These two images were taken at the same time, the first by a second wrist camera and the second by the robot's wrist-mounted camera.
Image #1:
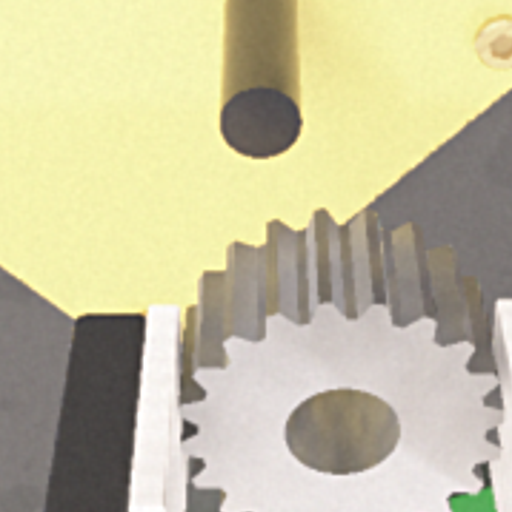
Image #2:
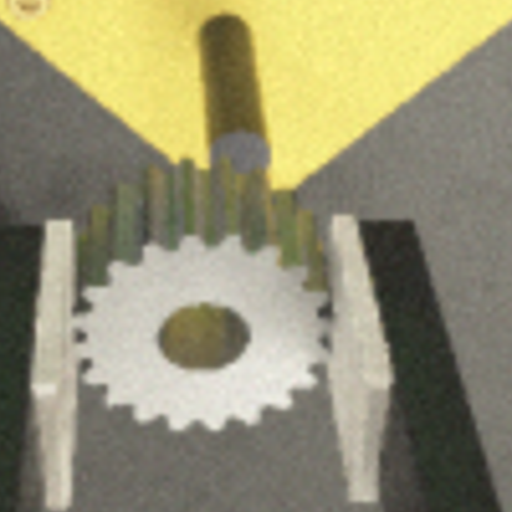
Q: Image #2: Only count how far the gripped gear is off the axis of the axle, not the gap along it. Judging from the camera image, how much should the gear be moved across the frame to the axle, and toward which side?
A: 5.2 mm toward the right
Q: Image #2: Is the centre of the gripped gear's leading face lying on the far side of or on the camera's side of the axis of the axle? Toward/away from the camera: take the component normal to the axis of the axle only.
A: Camera's side
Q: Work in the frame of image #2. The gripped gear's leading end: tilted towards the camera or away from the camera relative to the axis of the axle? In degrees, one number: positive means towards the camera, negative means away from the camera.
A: 0
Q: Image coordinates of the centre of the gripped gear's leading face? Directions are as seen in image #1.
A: (335, 332)
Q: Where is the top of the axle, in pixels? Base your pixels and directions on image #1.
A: (260, 123)
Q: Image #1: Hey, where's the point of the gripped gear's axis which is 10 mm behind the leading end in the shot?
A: (341, 420)
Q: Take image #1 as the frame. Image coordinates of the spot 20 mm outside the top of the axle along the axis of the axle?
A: (260, 257)
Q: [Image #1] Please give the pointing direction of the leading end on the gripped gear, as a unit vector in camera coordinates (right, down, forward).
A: [-0.02, -0.56, 0.83]
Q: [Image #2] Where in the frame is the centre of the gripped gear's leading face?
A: (198, 255)
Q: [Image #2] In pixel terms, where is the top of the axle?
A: (239, 158)
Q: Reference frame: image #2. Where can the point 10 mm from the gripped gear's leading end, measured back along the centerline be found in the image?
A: (202, 328)
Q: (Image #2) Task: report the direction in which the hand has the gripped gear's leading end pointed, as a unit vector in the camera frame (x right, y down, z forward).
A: [-0.02, -0.56, 0.83]
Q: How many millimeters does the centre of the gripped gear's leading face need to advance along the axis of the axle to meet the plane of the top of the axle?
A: 23.1 mm
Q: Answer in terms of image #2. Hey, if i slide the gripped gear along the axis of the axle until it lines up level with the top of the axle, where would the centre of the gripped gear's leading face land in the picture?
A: (189, 122)
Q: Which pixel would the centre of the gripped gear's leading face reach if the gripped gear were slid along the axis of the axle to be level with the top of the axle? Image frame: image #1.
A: (325, 170)
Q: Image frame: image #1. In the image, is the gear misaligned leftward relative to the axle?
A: No
